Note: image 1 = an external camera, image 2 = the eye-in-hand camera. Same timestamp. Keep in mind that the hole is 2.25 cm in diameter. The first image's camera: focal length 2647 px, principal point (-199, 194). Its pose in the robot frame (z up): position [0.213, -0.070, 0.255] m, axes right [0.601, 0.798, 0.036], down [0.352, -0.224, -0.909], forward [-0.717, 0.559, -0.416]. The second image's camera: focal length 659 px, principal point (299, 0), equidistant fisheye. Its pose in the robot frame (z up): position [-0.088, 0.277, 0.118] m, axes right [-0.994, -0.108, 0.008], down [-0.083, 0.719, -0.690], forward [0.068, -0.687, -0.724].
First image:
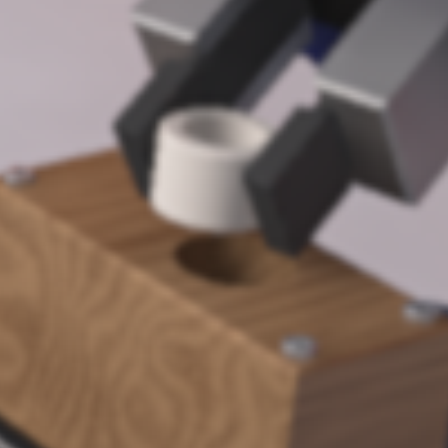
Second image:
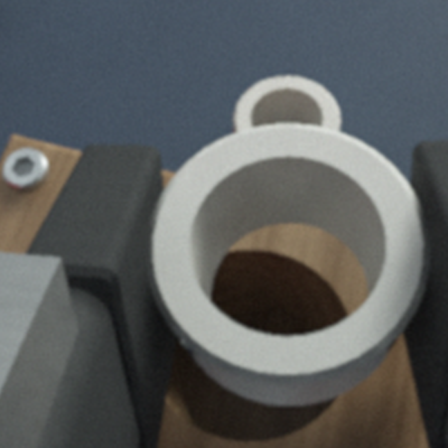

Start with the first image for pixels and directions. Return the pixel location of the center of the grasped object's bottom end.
(213, 205)

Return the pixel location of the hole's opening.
(234, 260)

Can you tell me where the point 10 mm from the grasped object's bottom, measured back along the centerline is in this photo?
(220, 154)

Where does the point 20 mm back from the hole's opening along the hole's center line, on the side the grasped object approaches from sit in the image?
(246, 159)

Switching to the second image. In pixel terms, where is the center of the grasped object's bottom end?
(289, 294)

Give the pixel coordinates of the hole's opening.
(249, 342)

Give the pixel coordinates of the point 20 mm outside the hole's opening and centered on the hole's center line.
(234, 284)

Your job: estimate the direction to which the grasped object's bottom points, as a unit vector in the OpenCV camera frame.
[0.00, 0.67, 0.74]

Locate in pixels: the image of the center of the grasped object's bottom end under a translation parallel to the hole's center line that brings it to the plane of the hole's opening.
(290, 321)

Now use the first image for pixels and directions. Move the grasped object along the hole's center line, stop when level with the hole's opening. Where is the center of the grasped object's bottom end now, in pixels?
(207, 255)

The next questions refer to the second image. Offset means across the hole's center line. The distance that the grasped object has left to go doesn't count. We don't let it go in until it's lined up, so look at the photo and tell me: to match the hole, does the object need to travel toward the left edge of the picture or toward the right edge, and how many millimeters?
Toward the left edge, 4.4 mm

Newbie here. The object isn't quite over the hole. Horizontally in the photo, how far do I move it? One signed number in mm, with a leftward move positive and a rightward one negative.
+4.4 mm

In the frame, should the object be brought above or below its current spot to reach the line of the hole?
Below

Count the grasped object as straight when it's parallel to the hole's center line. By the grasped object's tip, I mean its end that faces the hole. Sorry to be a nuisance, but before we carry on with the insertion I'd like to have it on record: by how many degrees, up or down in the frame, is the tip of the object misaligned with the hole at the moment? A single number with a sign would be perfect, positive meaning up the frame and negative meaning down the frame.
+1.7°

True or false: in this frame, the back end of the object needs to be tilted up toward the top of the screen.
True
